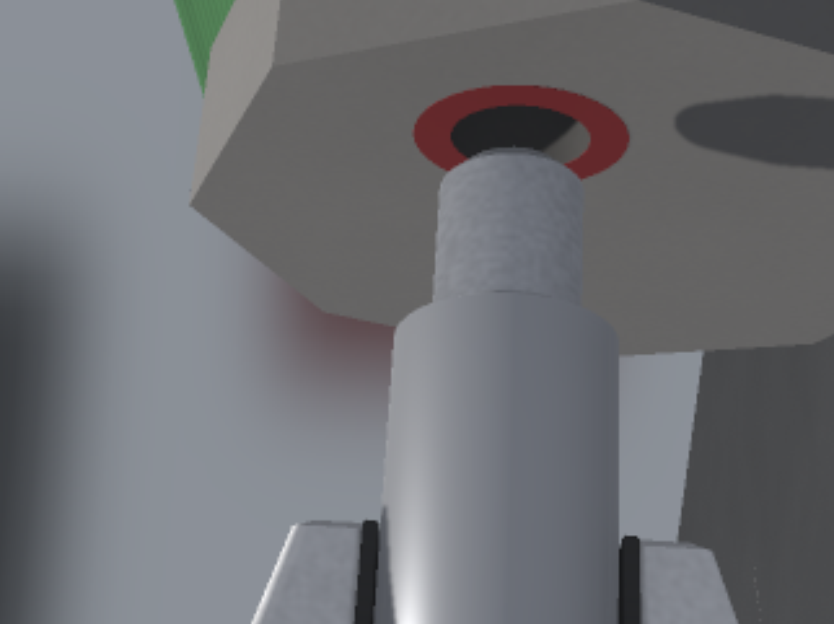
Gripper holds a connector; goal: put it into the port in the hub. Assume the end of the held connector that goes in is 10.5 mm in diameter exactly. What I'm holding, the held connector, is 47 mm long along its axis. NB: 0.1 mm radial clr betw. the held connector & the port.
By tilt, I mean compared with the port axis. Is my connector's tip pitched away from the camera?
Yes.
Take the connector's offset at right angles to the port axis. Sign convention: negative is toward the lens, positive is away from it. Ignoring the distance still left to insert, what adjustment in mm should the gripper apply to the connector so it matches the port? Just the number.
4
